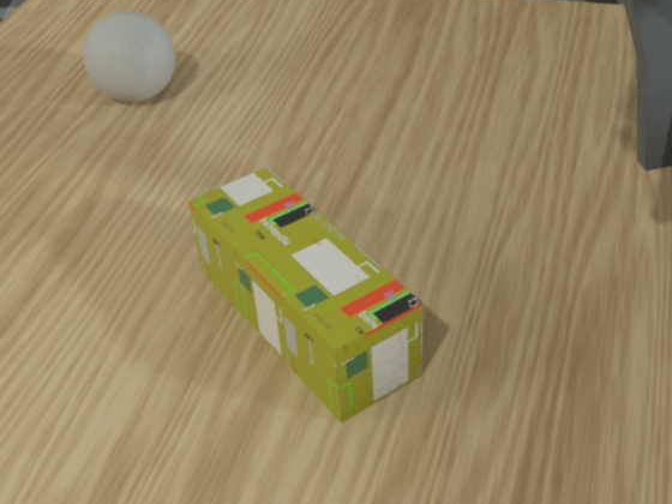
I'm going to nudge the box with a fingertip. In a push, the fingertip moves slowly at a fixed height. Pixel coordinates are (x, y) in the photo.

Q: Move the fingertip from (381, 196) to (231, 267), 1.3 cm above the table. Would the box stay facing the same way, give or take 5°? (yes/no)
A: no
